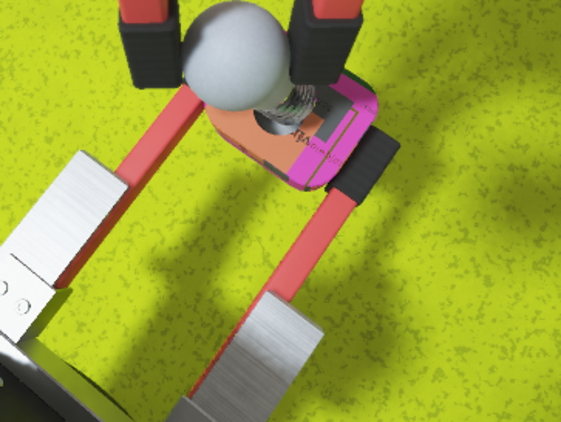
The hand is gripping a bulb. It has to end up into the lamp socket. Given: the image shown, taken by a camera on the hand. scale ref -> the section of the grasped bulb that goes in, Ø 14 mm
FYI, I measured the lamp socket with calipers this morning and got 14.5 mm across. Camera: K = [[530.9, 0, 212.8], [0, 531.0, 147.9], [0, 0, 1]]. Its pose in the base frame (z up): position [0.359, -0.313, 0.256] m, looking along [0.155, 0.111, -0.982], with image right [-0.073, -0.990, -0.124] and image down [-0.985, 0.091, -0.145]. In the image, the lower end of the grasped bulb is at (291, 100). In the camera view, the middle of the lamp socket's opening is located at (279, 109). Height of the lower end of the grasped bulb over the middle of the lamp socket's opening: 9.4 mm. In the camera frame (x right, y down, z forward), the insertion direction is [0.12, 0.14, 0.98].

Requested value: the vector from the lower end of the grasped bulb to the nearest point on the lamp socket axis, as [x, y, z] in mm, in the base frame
[0.1, 3.0, 0.0]
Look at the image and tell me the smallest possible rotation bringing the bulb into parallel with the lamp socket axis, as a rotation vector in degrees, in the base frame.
[25, -9, 0]
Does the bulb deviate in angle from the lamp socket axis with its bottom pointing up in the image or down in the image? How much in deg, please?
down, 7 deg
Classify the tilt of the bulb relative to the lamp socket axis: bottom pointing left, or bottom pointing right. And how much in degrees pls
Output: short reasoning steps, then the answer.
Bottom at (291, 100)
30 mm back along its center line: (232, 54)
If it were straight, that would be at (295, 65)
The difference has a component of 63.3 px left
At about 4.95 px/mm, that's 63.3 / 4.95 = 12.8 mm
Its tail end leans asin(12.8 / 30) = 25° that way, so its bottom points right
Final answer: right, 25 deg
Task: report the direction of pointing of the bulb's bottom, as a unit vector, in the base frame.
[-0.15, -0.41, -0.90]
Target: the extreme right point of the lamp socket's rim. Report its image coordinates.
(306, 108)
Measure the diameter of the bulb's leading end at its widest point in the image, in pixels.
54 px
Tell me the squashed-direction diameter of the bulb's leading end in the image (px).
45 px
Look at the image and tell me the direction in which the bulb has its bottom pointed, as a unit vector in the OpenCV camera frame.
[0.53, 0.24, 0.81]
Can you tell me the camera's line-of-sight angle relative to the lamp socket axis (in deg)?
12 deg
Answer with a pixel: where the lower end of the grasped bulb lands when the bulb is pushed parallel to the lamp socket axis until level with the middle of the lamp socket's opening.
(290, 108)
